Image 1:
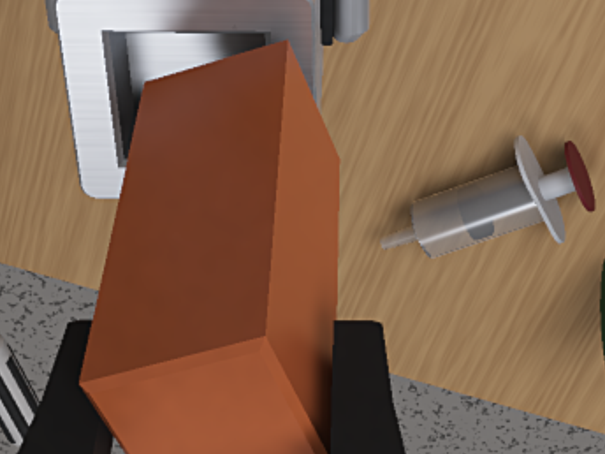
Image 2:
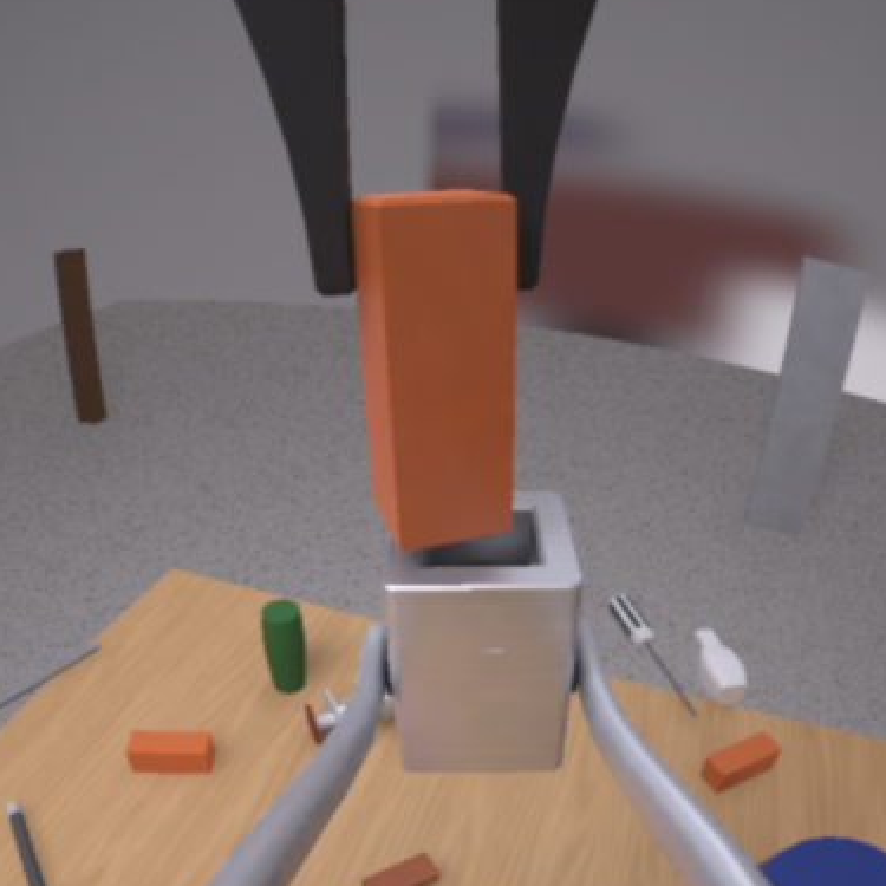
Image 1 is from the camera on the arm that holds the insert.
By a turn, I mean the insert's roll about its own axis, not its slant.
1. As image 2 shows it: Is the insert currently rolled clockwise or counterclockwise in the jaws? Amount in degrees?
19° counterclockwise

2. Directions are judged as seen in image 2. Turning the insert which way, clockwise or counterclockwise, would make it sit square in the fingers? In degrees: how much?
19° clockwise
